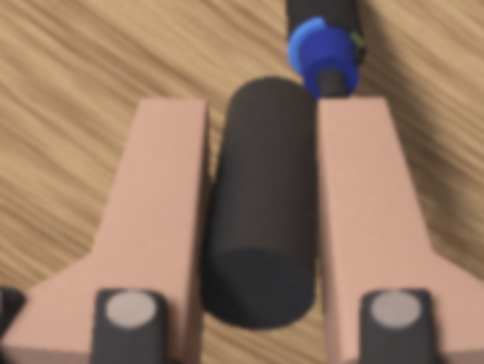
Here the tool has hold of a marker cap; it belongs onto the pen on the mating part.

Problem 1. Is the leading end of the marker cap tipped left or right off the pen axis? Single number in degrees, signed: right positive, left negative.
4

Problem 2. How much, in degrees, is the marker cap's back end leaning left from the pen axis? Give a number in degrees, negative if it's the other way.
4

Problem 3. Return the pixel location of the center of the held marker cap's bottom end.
[273, 114]

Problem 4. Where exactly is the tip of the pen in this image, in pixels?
[333, 100]

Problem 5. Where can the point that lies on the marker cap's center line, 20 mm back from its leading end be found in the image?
[264, 200]

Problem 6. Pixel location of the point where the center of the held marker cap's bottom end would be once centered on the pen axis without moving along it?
[334, 112]

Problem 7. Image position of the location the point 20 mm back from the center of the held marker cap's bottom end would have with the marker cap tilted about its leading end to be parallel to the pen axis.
[275, 200]

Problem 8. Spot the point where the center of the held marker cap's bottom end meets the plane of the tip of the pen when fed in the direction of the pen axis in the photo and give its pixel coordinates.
[273, 102]

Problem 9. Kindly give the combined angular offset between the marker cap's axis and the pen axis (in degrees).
4
